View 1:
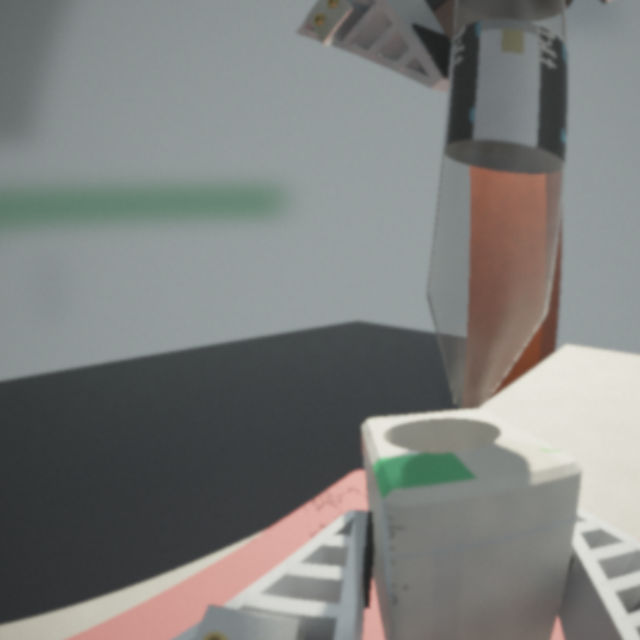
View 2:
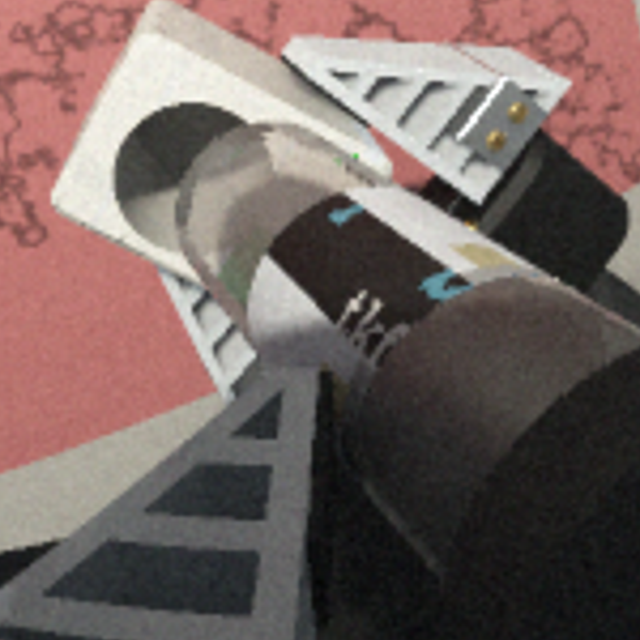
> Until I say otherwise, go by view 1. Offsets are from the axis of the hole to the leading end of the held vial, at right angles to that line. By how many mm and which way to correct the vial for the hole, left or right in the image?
6.7 mm left

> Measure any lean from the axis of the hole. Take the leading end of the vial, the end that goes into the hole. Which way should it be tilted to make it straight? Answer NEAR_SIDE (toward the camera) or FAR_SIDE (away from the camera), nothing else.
NEAR_SIDE

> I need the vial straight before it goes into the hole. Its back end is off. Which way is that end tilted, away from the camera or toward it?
Toward the camera.

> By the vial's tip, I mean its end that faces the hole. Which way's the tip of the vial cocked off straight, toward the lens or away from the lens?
Away

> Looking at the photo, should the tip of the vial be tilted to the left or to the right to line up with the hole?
To the right.

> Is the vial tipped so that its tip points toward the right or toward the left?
Its tip points toward the left.

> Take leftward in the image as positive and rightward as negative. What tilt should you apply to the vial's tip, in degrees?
-11°
